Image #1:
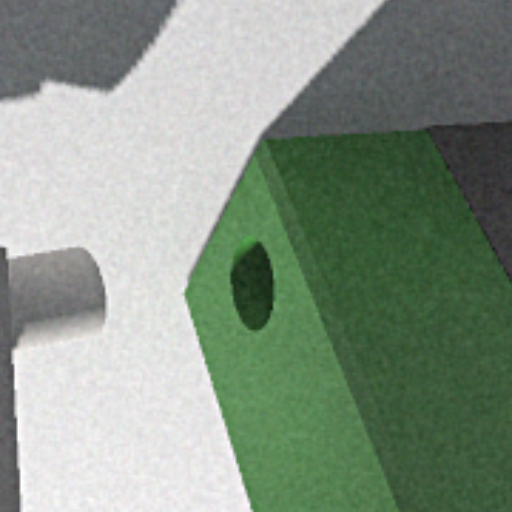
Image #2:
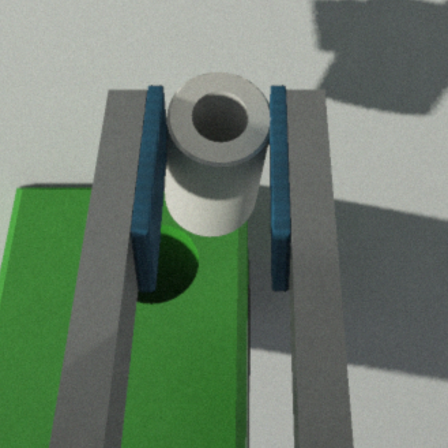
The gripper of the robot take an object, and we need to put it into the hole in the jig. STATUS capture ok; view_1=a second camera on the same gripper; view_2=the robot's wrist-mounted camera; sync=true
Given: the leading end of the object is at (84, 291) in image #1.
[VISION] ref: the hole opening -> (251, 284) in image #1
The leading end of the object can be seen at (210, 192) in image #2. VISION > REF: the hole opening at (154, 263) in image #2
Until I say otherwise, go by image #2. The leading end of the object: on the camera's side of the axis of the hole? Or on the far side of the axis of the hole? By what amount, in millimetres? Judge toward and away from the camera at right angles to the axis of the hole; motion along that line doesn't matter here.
Camera's side, 7 mm
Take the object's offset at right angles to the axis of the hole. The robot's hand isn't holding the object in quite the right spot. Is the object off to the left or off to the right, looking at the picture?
It's off to the right.
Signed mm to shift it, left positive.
9 mm
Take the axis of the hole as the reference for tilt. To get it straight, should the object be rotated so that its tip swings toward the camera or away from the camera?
Toward the camera
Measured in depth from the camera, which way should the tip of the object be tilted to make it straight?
Toward the camera
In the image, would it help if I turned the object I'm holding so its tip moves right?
Yes
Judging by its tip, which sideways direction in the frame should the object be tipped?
Right
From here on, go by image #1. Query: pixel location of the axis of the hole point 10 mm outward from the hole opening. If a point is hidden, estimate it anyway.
(184, 288)
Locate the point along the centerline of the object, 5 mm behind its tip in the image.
(49, 298)
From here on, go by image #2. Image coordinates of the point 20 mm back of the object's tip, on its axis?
(219, 121)
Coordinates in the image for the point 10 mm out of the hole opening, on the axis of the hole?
(149, 228)
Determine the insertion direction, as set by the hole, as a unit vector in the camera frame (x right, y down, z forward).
[0.00, 0.69, 0.73]
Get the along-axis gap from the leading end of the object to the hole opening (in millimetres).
28 mm
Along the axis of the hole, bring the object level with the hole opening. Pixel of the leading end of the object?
(216, 295)
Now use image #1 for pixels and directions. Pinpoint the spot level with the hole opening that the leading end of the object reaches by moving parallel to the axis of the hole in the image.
(289, 276)
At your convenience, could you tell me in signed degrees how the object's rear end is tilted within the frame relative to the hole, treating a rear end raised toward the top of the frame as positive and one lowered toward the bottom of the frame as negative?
-6°
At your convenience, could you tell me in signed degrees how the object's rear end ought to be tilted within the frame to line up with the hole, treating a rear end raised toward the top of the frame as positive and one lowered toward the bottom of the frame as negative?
+6°
